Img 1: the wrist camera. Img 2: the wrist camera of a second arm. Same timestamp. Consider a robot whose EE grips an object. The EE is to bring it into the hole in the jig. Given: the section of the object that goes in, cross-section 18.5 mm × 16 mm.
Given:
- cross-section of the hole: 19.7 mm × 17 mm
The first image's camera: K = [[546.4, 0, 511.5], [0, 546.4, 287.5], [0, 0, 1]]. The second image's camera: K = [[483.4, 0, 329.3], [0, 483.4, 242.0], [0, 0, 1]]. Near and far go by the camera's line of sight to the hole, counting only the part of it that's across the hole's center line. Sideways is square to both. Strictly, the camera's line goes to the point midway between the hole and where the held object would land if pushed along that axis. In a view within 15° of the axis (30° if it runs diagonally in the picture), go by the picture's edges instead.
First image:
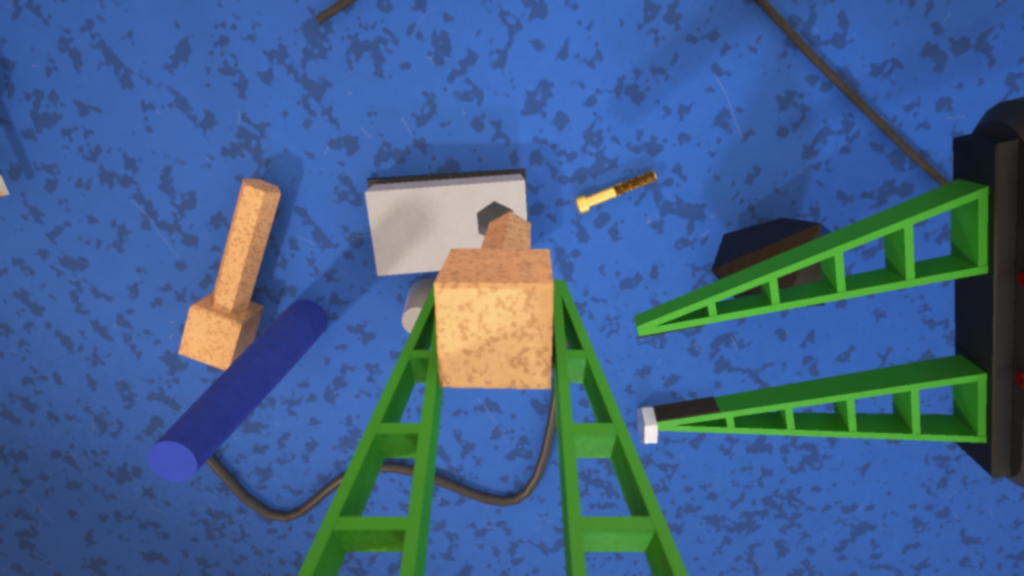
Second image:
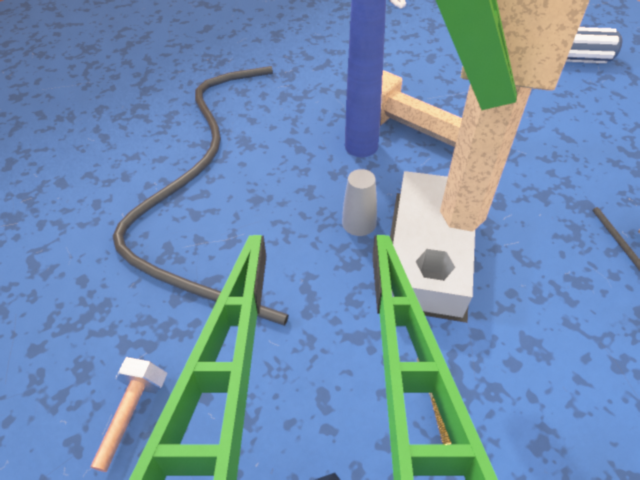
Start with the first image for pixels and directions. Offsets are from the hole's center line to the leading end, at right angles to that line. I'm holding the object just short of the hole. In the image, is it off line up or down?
up

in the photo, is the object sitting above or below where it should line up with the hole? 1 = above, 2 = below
1

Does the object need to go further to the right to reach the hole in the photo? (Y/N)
N

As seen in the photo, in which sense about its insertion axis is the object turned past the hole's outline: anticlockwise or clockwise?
clockwise

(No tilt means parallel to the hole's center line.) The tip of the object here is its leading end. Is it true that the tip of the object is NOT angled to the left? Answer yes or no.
yes

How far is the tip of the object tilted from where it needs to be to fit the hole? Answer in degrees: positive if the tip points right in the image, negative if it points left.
+6.3°

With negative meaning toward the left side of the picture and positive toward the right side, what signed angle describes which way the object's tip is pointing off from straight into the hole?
+6.3°
